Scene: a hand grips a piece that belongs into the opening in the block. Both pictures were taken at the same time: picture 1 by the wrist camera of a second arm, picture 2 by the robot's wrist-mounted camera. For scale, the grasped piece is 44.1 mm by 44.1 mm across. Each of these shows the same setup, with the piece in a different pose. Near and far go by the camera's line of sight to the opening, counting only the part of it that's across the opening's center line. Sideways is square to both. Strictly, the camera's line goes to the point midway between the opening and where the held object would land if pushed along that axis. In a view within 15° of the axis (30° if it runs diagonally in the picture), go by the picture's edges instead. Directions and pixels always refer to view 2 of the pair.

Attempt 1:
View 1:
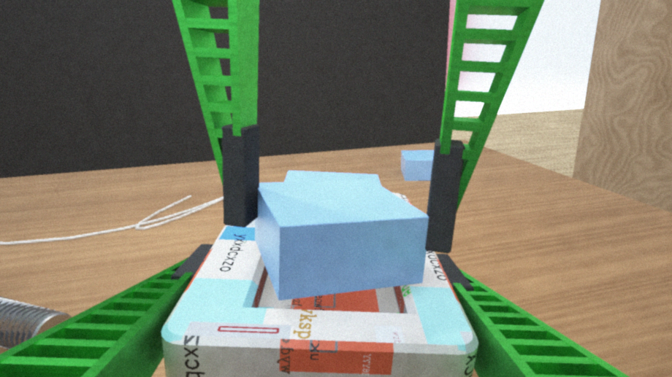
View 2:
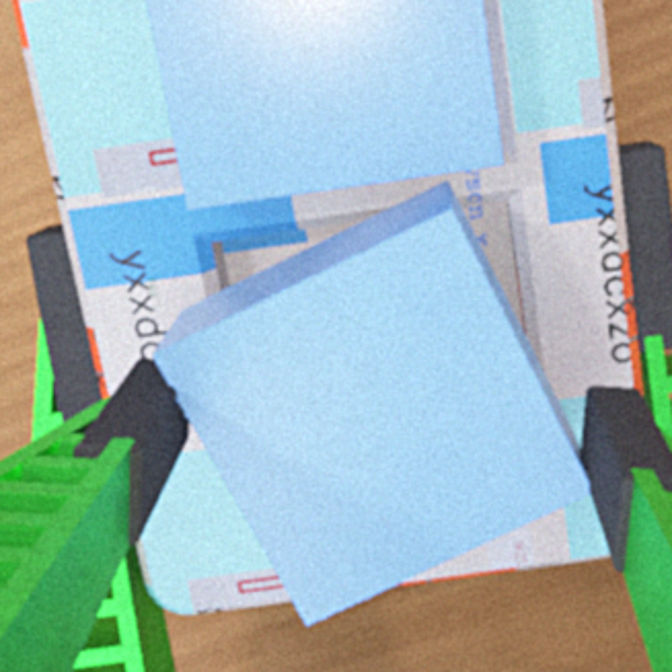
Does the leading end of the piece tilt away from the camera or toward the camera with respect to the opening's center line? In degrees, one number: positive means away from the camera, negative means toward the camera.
3
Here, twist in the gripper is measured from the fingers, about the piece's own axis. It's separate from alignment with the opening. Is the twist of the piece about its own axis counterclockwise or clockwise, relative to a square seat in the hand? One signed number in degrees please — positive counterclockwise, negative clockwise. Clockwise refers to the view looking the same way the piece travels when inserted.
30
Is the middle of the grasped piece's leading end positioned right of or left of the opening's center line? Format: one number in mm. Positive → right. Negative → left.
0
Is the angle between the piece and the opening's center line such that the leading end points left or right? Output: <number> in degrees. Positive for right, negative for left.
0
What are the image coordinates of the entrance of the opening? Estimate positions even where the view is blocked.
(382, 365)
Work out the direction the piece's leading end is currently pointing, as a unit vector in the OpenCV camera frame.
[-0.02, -0.20, 0.98]

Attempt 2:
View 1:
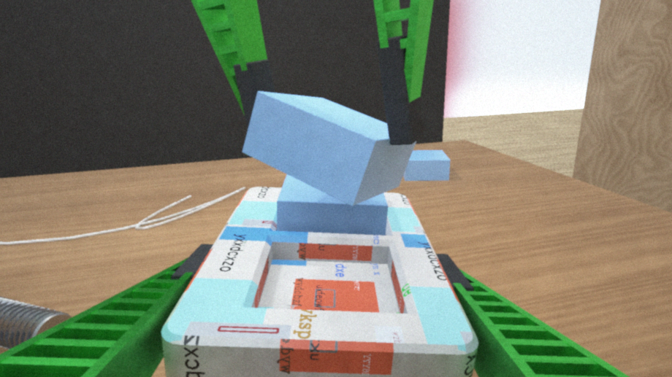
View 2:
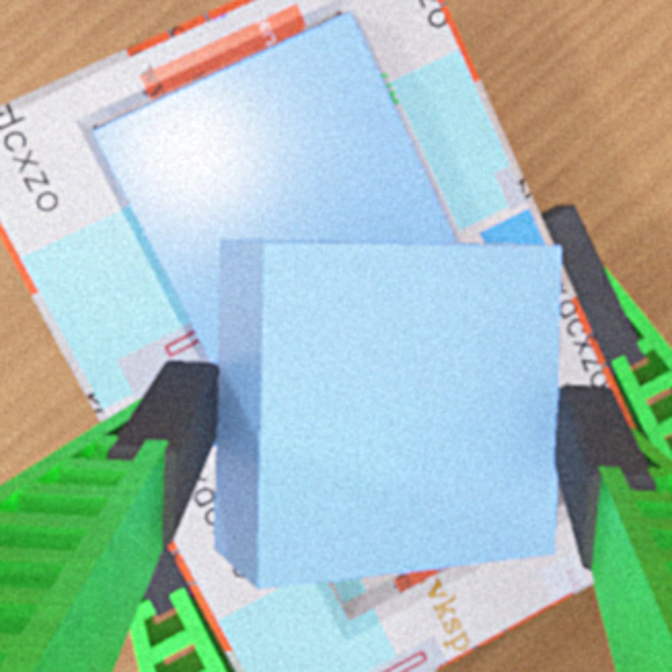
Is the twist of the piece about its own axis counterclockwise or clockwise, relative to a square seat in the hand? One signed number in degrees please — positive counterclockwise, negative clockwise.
3
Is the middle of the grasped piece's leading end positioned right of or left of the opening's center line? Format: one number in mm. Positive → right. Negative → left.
-1
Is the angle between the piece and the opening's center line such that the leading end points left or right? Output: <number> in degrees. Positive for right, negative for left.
-15
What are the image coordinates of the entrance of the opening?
(410, 458)
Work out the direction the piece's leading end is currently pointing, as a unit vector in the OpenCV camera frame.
[-0.44, 0.00, 0.90]

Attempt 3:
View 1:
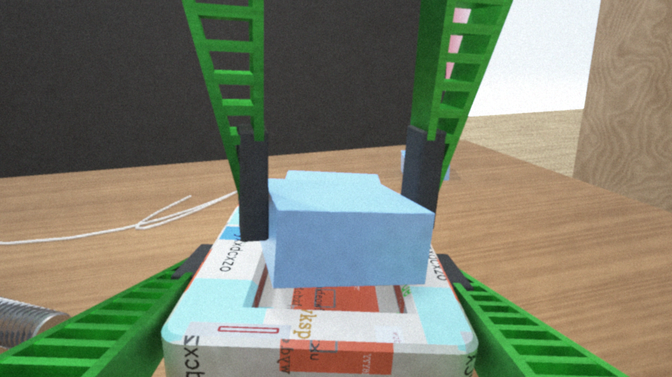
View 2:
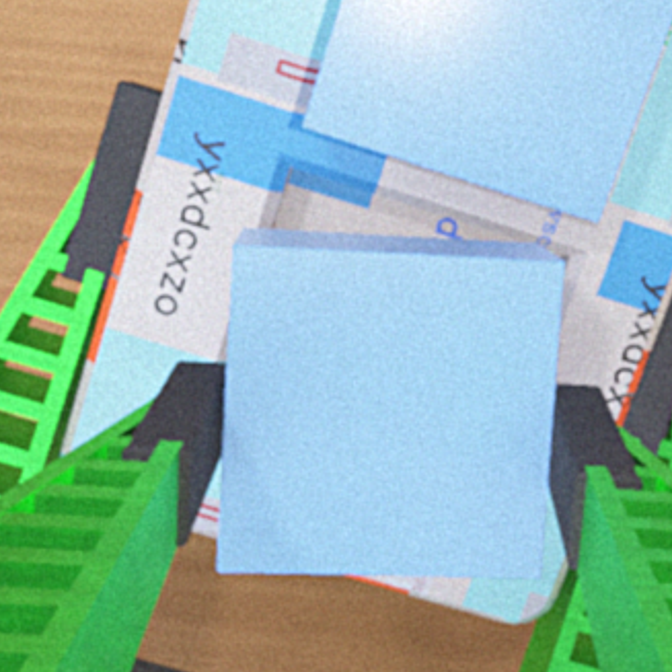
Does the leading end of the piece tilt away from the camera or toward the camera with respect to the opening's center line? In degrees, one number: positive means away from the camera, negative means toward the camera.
7
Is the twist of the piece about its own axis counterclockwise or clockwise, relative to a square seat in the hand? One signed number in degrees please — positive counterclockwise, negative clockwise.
0
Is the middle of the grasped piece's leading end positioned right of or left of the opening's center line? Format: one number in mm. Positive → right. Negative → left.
0
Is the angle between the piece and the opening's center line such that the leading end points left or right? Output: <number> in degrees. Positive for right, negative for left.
-4
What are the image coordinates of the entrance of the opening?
(386, 350)
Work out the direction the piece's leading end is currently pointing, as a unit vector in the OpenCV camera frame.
[-0.10, -0.10, 0.99]
